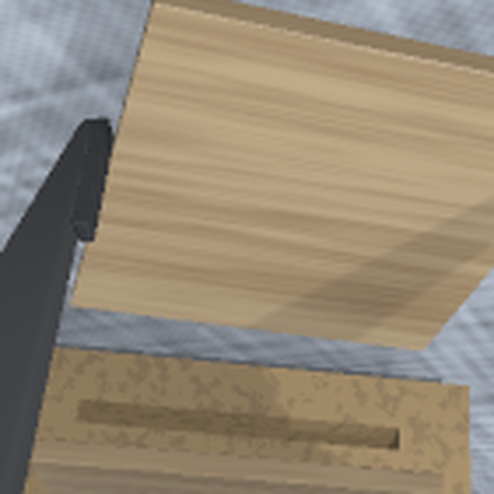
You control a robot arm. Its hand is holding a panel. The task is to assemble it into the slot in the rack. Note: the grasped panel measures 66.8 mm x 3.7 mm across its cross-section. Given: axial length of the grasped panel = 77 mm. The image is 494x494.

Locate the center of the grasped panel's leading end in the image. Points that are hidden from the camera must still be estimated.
[254, 321]
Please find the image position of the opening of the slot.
[240, 424]
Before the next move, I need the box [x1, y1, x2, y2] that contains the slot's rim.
[75, 399, 400, 450]
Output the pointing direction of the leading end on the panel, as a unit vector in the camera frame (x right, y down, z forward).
[-0.32, 0.61, 0.72]
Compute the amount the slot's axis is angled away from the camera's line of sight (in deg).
16°
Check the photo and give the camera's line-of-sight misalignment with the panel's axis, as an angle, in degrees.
32°
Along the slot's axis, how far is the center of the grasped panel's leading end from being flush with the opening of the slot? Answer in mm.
Unclear from this far: probably 33 to 57 mm. A closer look would settle it.
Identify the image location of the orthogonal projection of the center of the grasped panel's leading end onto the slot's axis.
[249, 368]
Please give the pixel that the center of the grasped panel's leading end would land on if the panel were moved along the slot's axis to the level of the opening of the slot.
[245, 383]
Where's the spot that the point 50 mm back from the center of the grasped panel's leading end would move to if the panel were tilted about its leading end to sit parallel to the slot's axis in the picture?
[274, 195]
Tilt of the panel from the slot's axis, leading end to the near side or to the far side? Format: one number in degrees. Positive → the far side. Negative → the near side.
-9
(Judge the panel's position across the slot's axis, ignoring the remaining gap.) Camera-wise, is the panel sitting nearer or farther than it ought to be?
farther
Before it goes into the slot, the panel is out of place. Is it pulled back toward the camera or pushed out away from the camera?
Pushed out
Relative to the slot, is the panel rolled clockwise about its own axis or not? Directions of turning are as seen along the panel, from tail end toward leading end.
No
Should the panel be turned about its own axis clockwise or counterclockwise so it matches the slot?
Clockwise
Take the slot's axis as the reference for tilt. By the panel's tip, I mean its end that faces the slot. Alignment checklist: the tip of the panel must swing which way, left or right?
right
